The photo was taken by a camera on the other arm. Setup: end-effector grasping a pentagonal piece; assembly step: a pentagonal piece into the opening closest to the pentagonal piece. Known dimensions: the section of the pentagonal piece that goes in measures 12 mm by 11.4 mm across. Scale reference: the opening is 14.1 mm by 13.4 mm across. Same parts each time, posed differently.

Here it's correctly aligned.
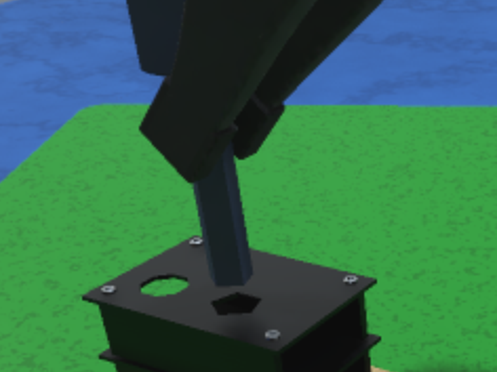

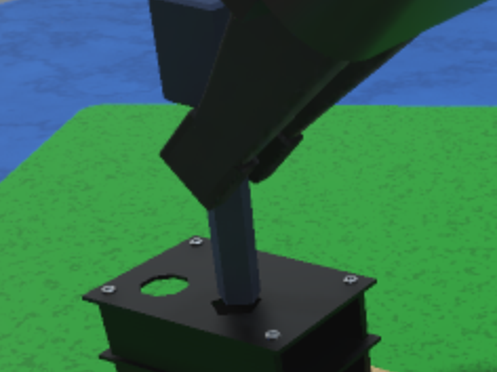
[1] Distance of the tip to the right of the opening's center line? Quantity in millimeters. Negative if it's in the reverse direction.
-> 1.4

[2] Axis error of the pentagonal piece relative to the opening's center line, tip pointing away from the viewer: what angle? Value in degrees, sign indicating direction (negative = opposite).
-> 4

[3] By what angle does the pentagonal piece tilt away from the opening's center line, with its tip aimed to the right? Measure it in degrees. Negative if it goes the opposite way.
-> -3

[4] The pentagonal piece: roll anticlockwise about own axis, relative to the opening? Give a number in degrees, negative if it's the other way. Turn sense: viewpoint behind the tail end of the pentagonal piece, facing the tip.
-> 3

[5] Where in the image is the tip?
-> (239, 295)
